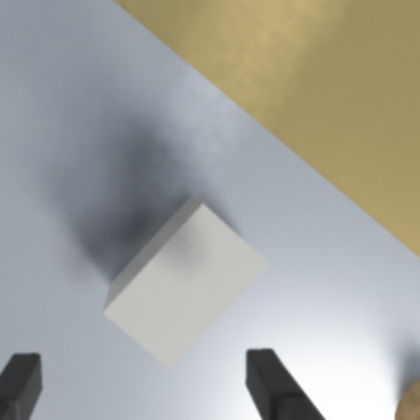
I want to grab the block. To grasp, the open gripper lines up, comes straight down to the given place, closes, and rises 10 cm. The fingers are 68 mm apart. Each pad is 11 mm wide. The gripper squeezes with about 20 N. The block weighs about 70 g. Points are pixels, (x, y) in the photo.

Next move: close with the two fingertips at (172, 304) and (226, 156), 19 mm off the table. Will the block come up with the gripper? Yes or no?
No
